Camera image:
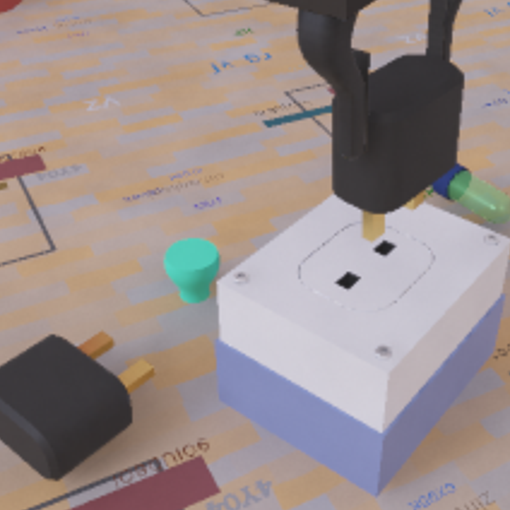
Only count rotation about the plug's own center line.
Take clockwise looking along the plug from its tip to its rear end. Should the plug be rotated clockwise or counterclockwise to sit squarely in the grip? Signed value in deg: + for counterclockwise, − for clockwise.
-7
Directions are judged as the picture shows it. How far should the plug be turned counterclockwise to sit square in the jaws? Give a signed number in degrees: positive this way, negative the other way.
+7
